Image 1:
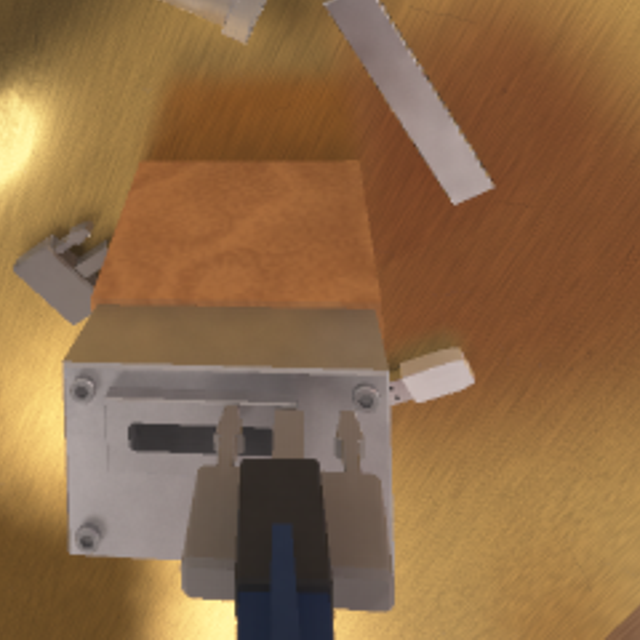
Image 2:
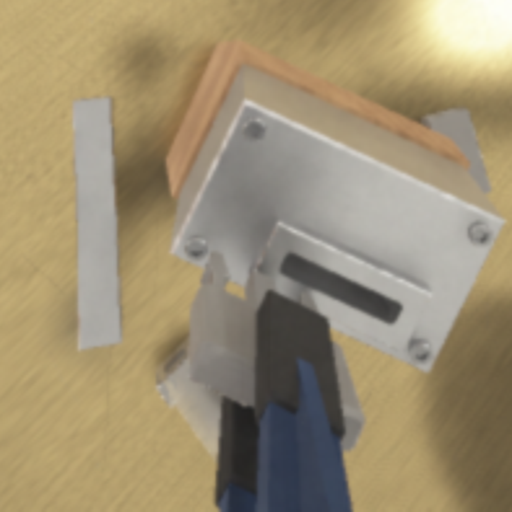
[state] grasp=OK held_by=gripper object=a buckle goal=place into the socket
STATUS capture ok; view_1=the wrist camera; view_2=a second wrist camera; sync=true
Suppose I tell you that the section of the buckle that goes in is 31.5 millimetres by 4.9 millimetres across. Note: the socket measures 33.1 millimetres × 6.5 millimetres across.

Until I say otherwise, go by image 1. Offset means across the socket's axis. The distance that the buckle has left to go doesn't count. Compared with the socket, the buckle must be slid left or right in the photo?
Left

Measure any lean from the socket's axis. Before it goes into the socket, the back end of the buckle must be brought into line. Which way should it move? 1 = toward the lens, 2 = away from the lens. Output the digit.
1

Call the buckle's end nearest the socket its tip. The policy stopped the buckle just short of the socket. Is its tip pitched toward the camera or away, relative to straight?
Its tip is pitched toward the camera.

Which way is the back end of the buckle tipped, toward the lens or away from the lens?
Away from the lens

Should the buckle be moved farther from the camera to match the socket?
Yes

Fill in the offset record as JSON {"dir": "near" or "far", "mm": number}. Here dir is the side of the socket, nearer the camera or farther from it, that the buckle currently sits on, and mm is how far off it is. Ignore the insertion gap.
{"dir": "near", "mm": 9.5}
